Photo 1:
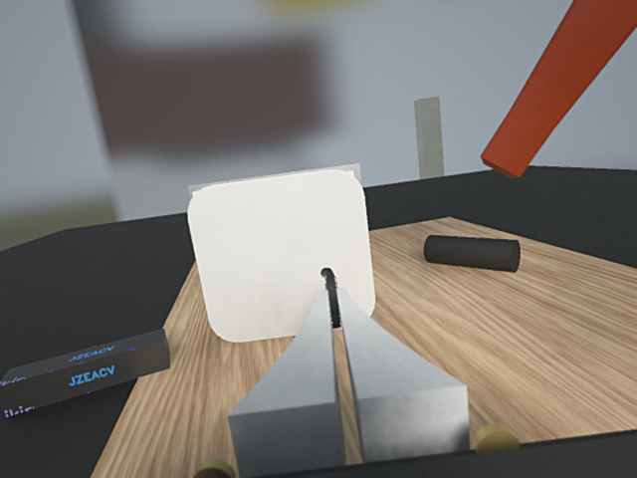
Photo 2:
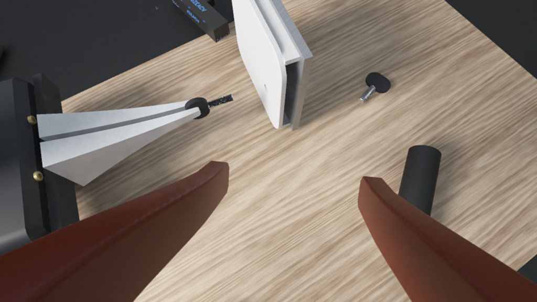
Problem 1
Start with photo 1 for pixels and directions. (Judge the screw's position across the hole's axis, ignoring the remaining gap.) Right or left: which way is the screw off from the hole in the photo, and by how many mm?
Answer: Right, 1 mm
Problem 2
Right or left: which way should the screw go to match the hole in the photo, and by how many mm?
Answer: Left, 1 mm
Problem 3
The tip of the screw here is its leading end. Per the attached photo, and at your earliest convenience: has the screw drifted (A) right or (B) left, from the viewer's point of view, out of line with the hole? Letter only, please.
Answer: A
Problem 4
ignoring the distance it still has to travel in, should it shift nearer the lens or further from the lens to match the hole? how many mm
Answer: further from the lens, 5 mm
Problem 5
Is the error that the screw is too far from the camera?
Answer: No
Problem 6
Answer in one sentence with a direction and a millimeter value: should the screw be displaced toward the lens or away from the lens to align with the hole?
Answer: It should be displaced 5 mm away from the lens.
